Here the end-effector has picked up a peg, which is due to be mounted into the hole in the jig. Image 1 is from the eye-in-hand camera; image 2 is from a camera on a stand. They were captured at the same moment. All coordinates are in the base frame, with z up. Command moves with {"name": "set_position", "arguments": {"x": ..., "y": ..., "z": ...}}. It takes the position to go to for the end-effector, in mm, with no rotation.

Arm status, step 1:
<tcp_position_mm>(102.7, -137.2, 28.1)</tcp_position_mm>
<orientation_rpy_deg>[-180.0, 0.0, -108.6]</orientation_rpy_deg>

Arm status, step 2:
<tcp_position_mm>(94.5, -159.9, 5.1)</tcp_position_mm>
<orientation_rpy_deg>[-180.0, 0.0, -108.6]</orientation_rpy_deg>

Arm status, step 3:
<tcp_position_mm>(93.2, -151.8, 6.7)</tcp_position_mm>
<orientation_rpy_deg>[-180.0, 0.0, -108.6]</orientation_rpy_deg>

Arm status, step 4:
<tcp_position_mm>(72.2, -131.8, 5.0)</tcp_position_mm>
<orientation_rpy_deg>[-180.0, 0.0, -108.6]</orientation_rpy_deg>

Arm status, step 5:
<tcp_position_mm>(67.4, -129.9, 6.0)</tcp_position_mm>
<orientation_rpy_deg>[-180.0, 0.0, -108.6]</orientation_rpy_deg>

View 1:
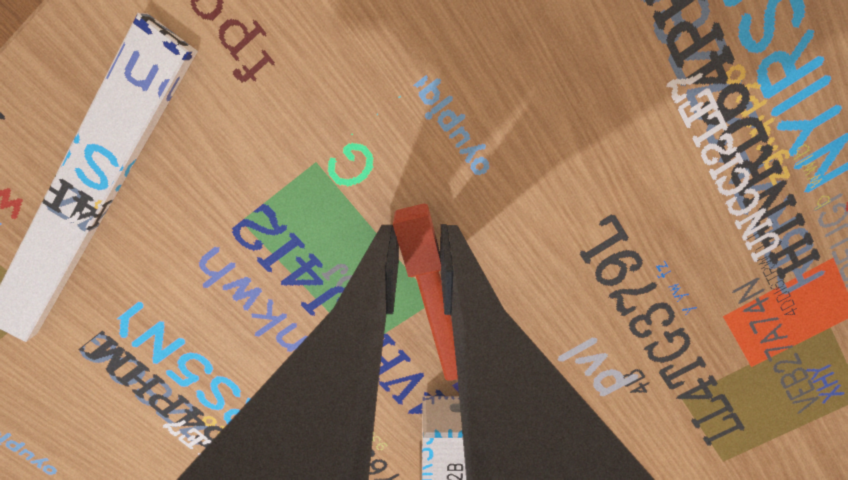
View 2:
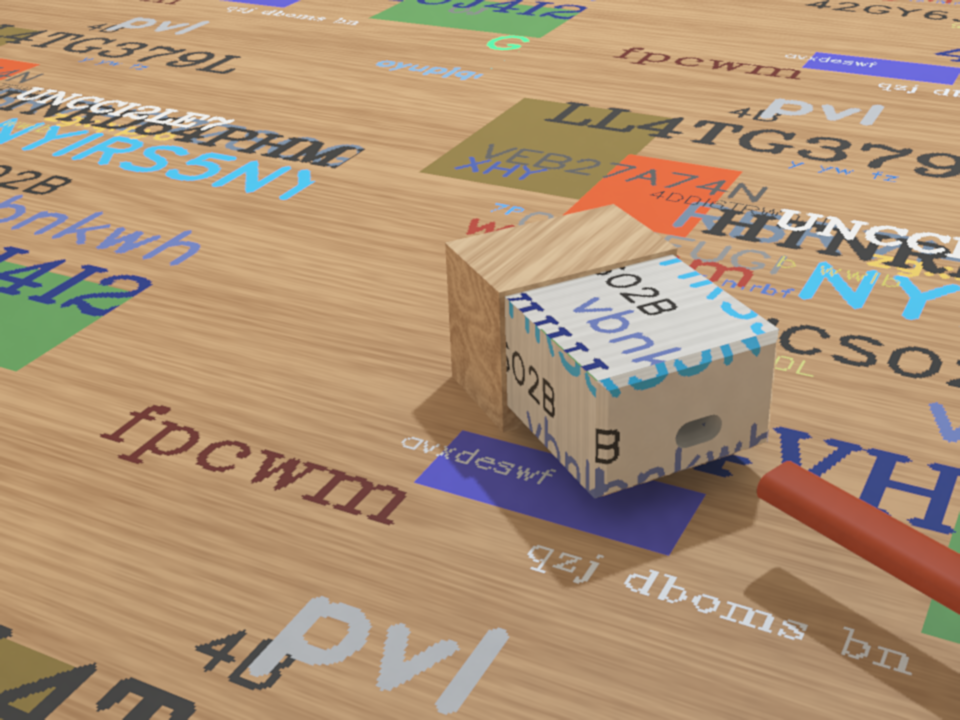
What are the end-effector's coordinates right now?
(67.4, -129.9, 6.0)
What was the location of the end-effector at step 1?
(102.7, -137.2, 28.1)
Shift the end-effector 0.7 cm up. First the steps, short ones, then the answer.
Now at (67.4, -129.9, 6.0)
Move by (0.0, 0.0, 7.0)
x: 67.4 + 0.0 = 67.4
y: -129.9 + 0.0 = -129.9
z: 6.0 + 7.0 = 13.0
Answer: {"name": "set_position", "arguments": {"x": 67.4, "y": -129.9, "z": 13.0}}
